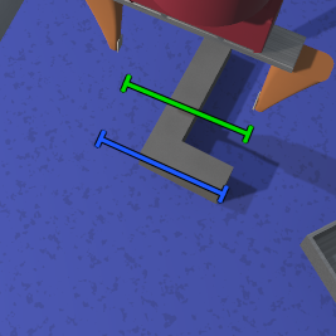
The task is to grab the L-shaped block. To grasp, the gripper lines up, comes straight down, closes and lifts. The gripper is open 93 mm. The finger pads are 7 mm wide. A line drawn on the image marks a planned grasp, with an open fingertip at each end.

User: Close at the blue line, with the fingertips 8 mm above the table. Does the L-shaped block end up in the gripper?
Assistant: No.
